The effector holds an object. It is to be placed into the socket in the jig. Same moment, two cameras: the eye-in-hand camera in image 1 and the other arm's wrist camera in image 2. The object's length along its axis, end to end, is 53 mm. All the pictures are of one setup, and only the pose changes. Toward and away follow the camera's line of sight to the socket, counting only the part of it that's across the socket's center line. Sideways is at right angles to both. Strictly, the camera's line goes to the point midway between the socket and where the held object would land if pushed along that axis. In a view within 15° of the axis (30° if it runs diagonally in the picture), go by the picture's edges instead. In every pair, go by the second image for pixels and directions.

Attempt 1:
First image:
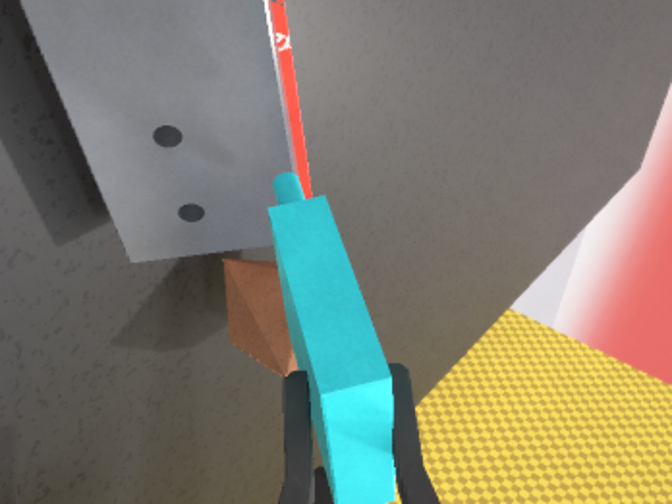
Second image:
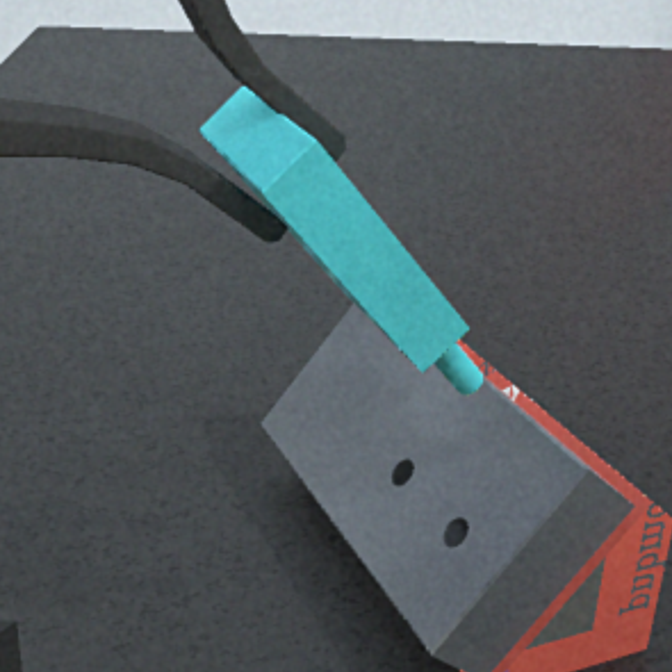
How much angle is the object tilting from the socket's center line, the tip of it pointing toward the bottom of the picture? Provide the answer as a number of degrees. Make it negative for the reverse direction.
9
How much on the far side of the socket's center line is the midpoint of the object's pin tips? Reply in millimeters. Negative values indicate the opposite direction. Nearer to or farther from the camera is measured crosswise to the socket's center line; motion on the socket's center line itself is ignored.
-2
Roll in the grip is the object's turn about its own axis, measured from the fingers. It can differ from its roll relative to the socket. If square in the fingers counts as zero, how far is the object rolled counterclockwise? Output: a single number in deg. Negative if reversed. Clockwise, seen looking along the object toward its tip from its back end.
0
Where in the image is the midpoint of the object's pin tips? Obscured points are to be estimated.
x=444, y=358
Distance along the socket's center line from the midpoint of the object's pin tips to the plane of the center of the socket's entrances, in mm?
19 mm

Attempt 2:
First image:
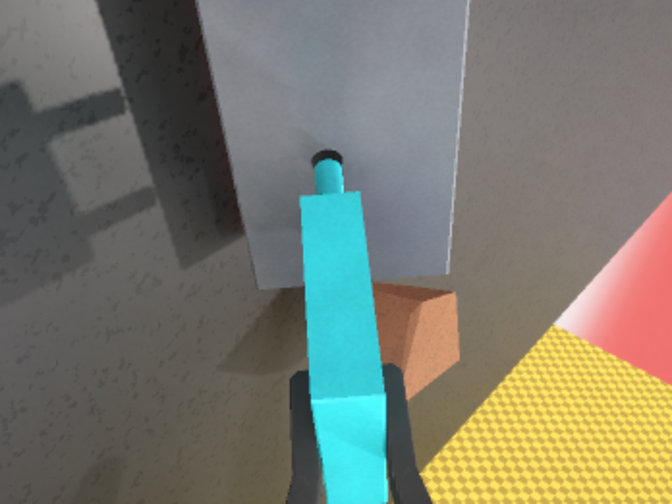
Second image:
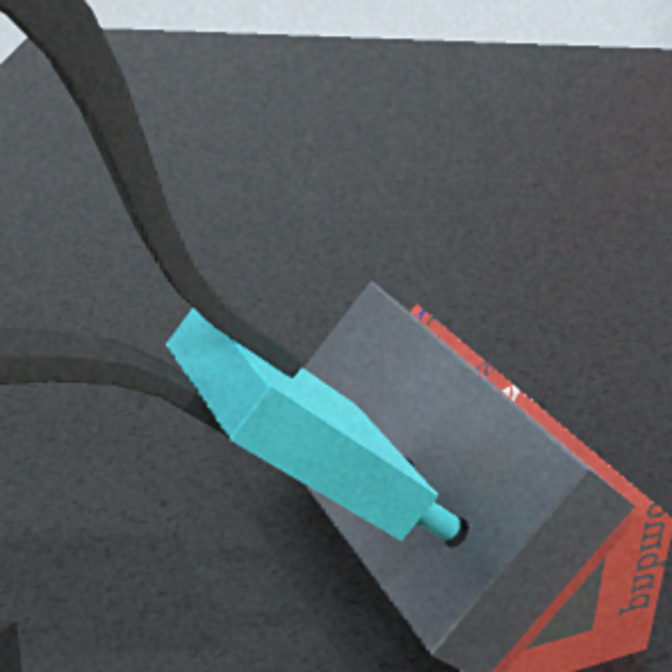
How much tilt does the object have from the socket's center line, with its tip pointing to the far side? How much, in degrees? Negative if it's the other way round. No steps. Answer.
0
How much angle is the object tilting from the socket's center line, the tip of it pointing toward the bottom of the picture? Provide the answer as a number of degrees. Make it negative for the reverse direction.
0
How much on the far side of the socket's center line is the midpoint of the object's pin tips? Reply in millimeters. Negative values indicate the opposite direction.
0
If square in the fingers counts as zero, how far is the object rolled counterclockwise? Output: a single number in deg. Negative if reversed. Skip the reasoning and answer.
0
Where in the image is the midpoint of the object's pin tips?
x=423, y=498
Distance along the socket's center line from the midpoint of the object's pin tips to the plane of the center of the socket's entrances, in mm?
2 mm

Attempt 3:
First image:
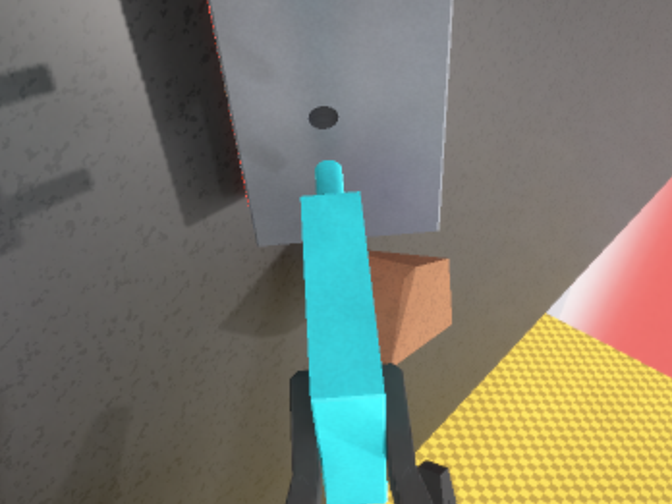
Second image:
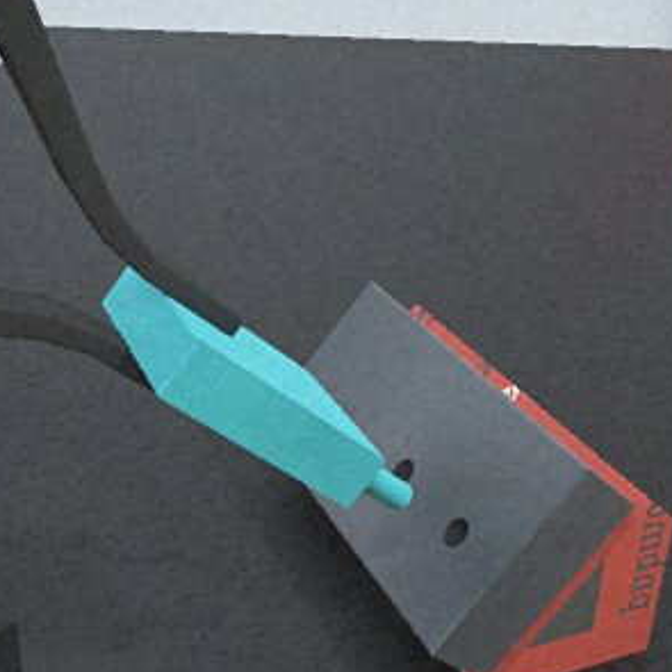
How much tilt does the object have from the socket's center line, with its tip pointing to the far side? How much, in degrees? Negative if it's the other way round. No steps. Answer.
0
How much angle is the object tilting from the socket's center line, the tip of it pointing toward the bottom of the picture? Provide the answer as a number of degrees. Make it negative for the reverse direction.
0
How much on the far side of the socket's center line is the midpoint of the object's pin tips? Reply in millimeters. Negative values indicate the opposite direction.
0
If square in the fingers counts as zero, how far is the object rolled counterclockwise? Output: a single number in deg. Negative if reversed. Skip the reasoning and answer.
0
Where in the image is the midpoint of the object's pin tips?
x=376, y=467
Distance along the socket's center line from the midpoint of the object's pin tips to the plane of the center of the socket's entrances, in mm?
15 mm

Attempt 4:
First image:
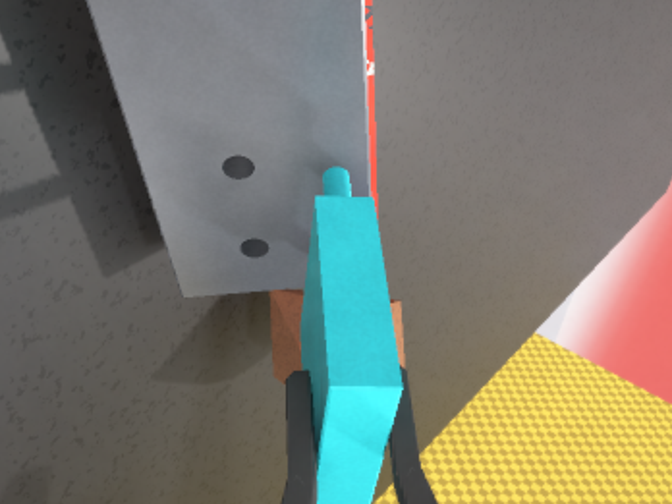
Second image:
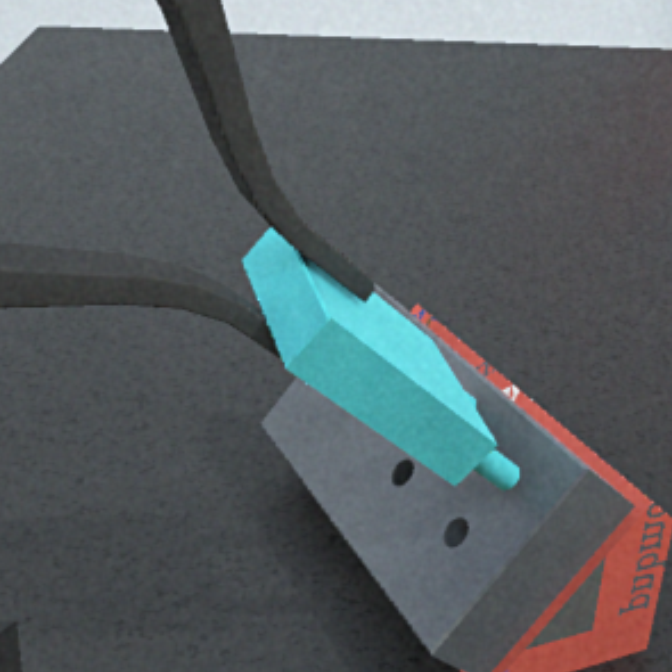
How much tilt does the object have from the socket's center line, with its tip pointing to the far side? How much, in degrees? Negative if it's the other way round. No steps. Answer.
-3
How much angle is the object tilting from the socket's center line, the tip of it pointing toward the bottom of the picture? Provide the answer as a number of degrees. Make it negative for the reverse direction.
1
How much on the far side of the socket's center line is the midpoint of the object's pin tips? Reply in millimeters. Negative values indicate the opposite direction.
-6
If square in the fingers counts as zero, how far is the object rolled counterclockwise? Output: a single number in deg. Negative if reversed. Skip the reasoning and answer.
-9
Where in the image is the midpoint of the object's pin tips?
x=488, y=443
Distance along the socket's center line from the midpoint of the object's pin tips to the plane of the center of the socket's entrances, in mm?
1 mm
